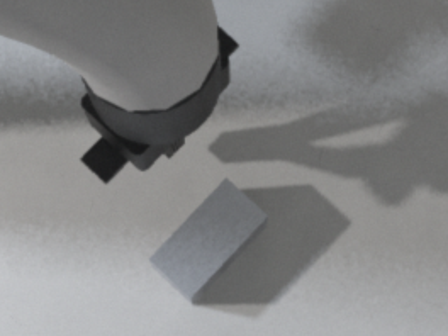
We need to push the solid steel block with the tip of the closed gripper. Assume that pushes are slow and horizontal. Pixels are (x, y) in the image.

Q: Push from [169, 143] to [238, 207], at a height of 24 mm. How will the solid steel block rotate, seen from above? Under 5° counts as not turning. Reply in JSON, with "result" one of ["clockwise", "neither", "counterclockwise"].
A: {"result": "clockwise"}
